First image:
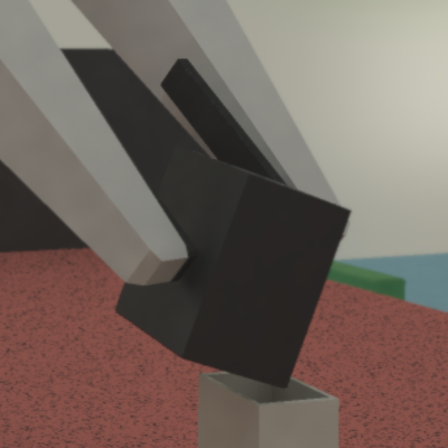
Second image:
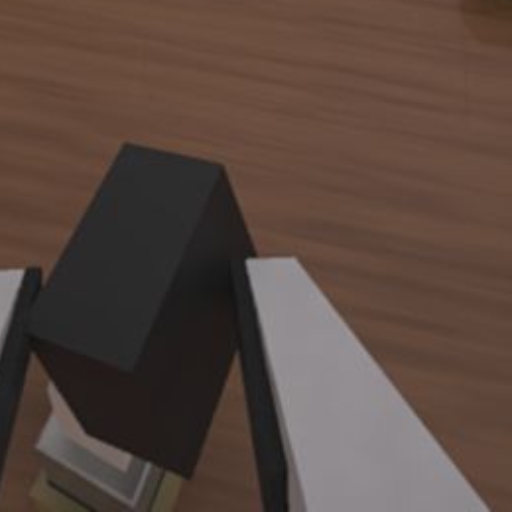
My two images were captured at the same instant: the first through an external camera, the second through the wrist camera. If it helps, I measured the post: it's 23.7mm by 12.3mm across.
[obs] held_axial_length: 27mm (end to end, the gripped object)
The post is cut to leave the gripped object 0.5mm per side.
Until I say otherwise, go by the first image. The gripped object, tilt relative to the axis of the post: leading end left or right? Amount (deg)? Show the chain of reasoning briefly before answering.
Leading end at (196, 349)
20 mm back along its center line: (244, 219)
If it were straight, that would be at (198, 211)
The difference has a component of 46.3 px right
At about 6.94 px/mm, that's 46.3 / 6.94 = 6.7 mm
Its tail end leans asin(6.7 / 20) = 20° that way, so its leading end points left
So: left, 20°
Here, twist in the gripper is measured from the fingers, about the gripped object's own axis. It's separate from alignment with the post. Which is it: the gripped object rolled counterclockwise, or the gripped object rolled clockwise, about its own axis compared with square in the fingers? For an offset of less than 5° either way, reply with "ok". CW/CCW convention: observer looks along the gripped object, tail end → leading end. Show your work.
Across its leading end, its midline runs from (145, 334) to (246, 364)
Square in the fingers, that would run from (161, 342) to (230, 355)
So it's rolled about 28° clockwise
So: clockwise
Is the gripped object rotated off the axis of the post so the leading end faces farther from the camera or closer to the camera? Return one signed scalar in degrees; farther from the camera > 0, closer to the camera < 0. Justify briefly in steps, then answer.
If it were straight, the gripped object would be seen about 79° from end-on
It's seen about 83° from end-on
Its tail end leans 83 - 79 = 4° farther from the camera, so its leading end points closer to the camera
So: -4
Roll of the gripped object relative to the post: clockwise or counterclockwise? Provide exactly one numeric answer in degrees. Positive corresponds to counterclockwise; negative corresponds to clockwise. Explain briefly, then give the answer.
Across its leading end, its midline runs from (145, 334) to (246, 364)
Matched to the post, that would run from (145, 333) to (247, 364)
So it's rolled about 1° counterclockwise
So: 1
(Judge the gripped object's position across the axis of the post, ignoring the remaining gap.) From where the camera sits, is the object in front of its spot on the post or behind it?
in front
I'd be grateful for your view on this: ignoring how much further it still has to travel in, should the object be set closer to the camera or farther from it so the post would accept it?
farther
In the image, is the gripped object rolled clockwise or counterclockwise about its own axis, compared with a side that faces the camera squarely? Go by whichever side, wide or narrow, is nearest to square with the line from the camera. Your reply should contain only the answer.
counterclockwise
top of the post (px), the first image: (266, 385)
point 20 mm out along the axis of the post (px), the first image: (268, 250)
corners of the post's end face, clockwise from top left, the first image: (198, 373), (272, 367), (339, 399), (259, 406)
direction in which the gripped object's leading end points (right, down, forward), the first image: [-0.34, 0.94, -0.03]
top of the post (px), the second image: (121, 326)
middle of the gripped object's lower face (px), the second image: (180, 351)
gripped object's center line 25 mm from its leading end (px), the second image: (130, 249)
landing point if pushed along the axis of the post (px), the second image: (180, 364)
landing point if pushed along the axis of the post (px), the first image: (196, 390)
